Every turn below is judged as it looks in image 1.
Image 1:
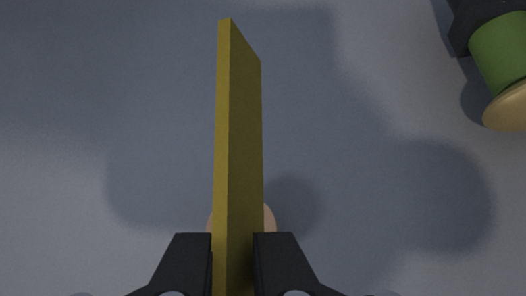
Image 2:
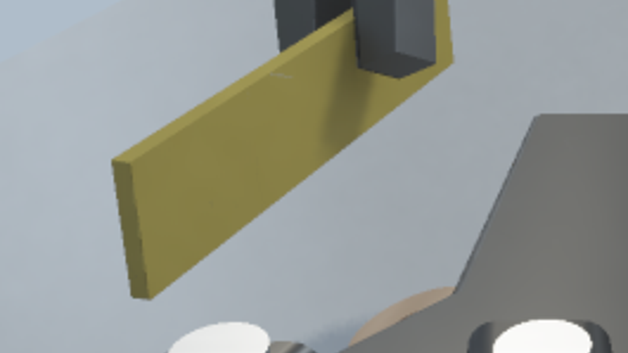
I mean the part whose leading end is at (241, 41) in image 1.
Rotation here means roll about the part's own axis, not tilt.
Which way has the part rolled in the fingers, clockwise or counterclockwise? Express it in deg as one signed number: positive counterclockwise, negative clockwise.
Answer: +24
